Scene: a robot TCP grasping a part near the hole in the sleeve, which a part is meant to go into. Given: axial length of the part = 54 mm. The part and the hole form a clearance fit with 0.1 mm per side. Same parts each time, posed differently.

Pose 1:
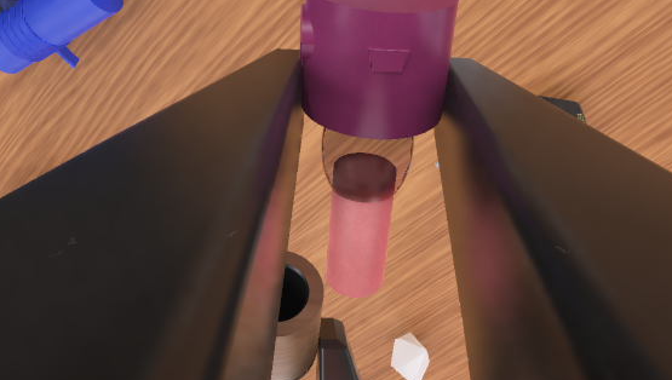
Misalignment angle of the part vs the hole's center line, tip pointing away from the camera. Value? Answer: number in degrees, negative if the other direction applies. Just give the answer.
-21.4
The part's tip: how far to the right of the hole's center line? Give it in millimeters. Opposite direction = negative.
13.7
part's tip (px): x=354, y=278
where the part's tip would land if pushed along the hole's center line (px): x=353, y=284
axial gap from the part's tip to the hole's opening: 2.0 mm

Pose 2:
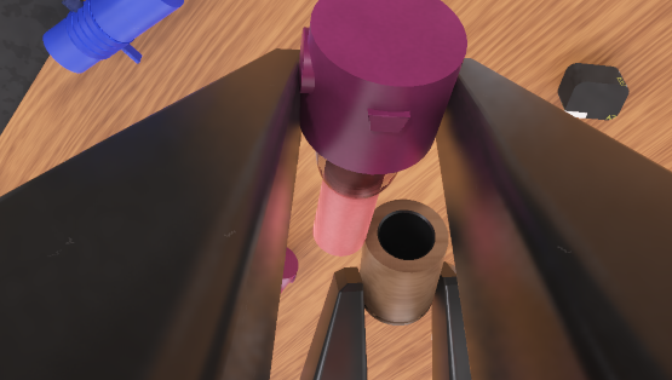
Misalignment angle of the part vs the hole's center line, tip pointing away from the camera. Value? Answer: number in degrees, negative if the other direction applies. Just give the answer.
-0.8
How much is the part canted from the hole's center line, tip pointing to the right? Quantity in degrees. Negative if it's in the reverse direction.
-5.7
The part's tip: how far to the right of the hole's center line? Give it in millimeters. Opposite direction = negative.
-13.3
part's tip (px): x=339, y=233
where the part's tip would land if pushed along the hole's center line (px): x=339, y=235
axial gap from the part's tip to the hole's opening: 0.7 mm

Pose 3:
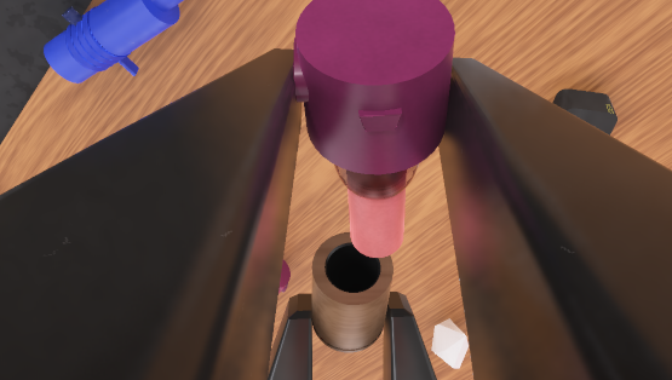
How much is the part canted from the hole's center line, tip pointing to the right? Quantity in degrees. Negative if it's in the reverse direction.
4.4
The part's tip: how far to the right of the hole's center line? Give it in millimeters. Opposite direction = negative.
4.2
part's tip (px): x=377, y=235
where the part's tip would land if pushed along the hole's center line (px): x=373, y=262
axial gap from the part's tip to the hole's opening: 10.5 mm

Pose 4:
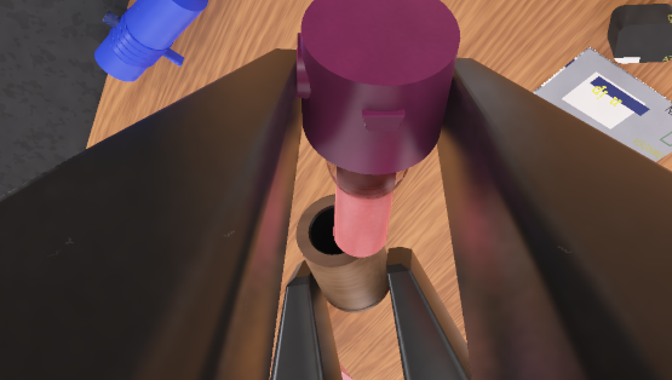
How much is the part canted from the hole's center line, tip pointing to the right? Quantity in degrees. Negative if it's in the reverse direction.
-13.7
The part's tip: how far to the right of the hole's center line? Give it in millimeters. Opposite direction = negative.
4.1
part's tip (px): x=360, y=234
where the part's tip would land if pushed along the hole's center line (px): x=362, y=241
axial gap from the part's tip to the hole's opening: 3.0 mm

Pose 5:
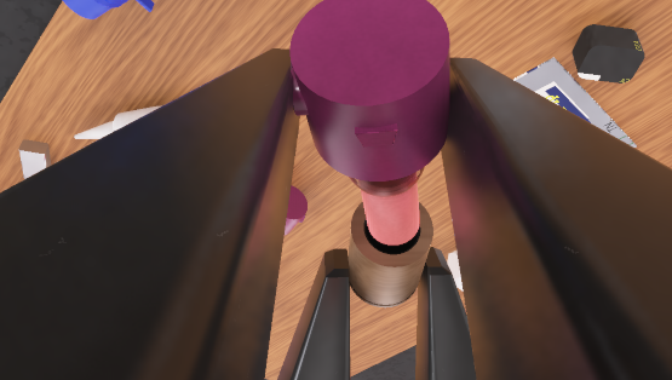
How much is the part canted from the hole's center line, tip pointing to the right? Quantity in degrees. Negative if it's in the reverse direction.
8.9
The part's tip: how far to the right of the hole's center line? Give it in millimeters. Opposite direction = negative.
0.1
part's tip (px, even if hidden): x=393, y=222
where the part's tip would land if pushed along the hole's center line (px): x=392, y=227
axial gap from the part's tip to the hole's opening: 2.5 mm
